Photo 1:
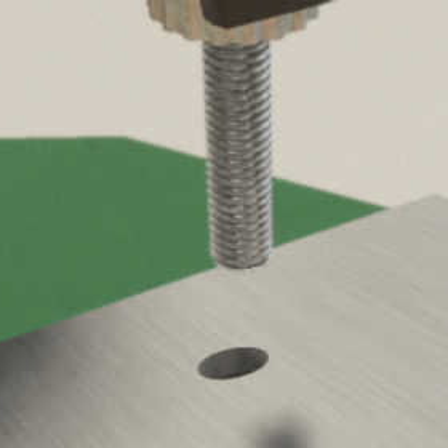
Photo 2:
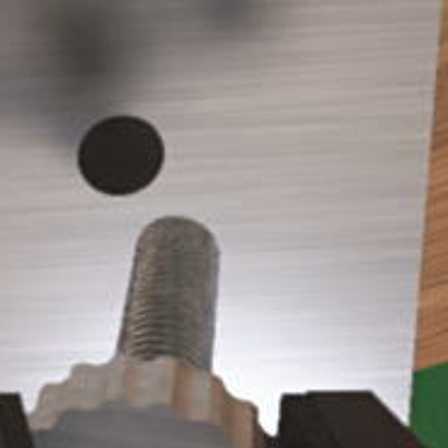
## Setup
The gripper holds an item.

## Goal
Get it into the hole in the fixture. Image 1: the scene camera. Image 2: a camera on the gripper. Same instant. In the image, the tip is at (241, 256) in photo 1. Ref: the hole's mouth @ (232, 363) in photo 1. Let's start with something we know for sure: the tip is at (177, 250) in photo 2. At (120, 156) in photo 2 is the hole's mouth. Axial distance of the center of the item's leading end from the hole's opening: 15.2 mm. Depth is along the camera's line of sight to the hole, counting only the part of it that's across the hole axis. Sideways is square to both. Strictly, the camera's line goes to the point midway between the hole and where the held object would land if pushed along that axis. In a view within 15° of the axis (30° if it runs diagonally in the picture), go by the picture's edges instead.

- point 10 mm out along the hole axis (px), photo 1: (221, 305)
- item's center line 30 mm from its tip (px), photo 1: (237, 85)
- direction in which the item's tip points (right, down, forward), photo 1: [0.00, 0.75, 0.66]
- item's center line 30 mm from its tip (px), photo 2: (159, 390)
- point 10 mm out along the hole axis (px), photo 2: (138, 186)
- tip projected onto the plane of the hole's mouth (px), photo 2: (147, 198)
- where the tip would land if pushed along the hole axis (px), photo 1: (258, 343)
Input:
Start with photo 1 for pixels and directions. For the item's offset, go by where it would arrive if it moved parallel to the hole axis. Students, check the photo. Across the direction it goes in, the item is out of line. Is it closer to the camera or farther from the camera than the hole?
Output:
Farther
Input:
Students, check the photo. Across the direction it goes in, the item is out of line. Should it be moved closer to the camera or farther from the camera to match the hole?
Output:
Closer
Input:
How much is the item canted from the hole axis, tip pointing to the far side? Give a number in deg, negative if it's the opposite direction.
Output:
16
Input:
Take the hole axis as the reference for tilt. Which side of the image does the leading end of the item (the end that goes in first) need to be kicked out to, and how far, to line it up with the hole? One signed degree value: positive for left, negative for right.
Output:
-7°
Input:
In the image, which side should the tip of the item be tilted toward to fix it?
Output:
Right
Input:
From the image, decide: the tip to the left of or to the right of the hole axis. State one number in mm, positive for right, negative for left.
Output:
4.6
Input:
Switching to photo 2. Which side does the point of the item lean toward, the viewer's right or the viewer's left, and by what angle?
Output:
The viewer's right, 16°
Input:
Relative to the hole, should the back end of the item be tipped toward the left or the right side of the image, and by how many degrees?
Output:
Toward the right side, 16 degrees
